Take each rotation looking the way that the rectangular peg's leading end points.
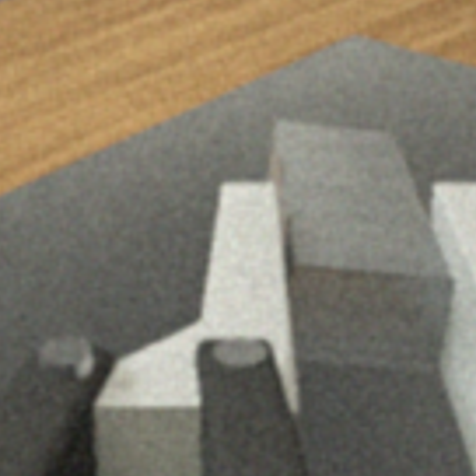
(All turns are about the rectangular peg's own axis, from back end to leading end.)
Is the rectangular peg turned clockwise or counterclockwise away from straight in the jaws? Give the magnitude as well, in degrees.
clockwise, 6 degrees
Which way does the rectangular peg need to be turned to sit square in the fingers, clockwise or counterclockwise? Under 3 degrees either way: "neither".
counterclockwise
